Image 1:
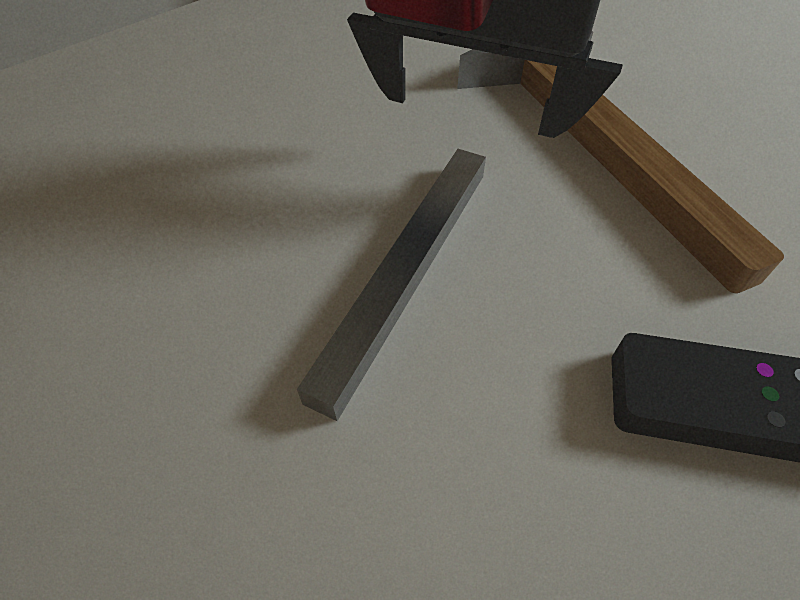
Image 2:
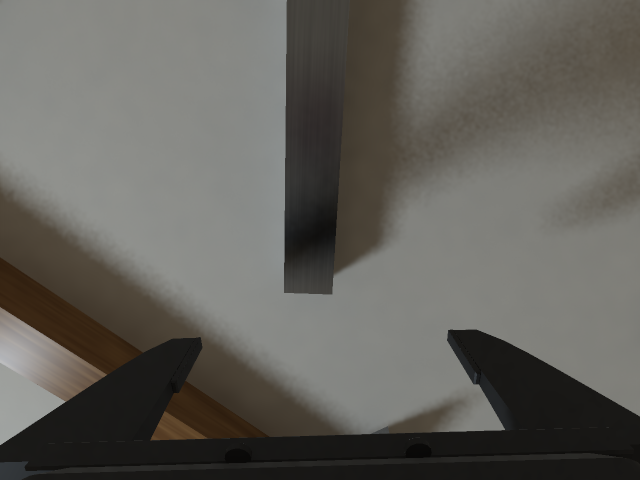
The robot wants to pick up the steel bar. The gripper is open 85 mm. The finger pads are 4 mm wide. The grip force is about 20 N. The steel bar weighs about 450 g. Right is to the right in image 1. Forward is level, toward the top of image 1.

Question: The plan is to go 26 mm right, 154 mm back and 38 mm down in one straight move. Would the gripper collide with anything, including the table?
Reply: Yes.
